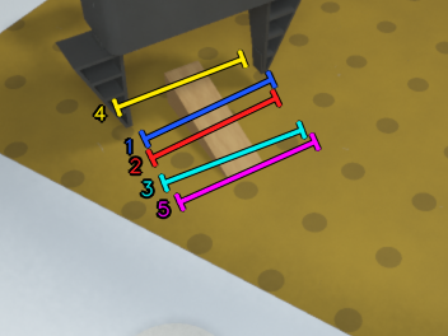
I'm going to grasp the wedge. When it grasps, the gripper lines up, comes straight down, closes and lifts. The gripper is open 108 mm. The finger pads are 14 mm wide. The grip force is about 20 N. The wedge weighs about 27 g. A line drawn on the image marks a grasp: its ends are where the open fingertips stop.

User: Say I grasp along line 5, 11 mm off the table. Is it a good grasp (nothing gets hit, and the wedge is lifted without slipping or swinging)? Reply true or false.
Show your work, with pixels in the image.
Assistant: Open fingertips: [179, 202] and [315, 141]
Way in: clear.
Between the pads: nothing. They close 28 mm to the side of it.
Answer: false
